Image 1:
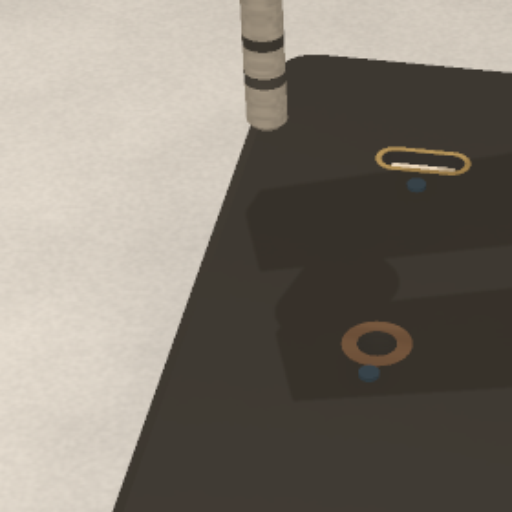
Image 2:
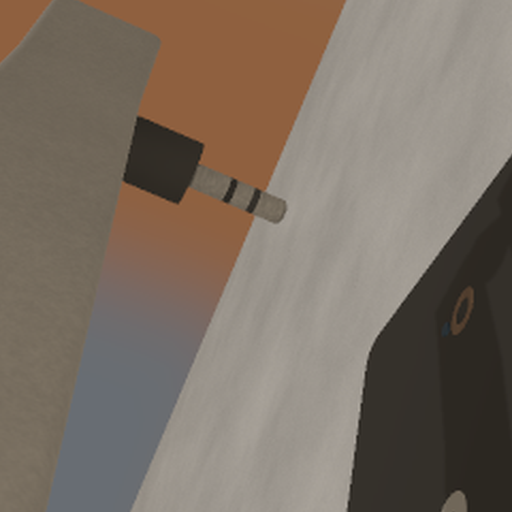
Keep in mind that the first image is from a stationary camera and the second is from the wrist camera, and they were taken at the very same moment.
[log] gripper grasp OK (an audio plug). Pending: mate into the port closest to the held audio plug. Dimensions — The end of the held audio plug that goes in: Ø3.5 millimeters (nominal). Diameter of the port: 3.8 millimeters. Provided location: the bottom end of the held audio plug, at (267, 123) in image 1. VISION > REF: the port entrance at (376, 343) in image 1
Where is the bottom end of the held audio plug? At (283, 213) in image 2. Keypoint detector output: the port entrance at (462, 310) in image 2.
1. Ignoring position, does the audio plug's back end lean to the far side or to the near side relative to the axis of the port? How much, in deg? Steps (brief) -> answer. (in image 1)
If it were straight, the audio plug would be seen about 57° from end-on
It's seen about 60° from end-on
Its back end leans 60 - 57 = 3° to the far side, so its leading end points to the near side
Final answer: far side, 3 degrees
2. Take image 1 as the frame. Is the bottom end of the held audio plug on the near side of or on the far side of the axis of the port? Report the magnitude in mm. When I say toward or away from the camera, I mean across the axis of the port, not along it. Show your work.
Image 1: leading end at (267, 123), port at (376, 343)
Image 2: leading end at (283, 213), port at (462, 310)
Let g be the gap along the axis, d the offset away from image 1's camera, and s the offset to the right in image 1
s ≈ -9.3 mm
In image 1 it looks 18.8 mm out along the axis: 0.78 g + 0.62 d + 0.02 s = 18.8
In image 2 it looks 27.4 mm out along the axis: 0.95 g - 0.19 d - 0.25 s = 27.4
Solving: g = 26.0 mm, d = -2.1 mm
Final answer: near side, 2.1 mm
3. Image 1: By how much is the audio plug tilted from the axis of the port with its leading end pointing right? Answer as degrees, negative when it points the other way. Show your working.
Leading end at (267, 123)
10 mm back along its center line: (262, 17)
If it were straight, that would be at (262, 20)
The difference has a component of 0.4 px left
At about 12.18 px/mm, that's 0.4 / 12.18 = 0.0 mm
Its back end leans asin(0.0 / 10) = 0° that way
Final answer: 0
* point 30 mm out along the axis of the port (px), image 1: (374, 68)
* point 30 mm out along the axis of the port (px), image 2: (254, 233)
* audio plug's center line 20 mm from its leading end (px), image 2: (150, 156)
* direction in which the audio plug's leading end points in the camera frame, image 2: [0.90, 0.40, 0.17]
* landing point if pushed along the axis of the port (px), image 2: (453, 277)
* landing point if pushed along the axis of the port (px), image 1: (278, 360)
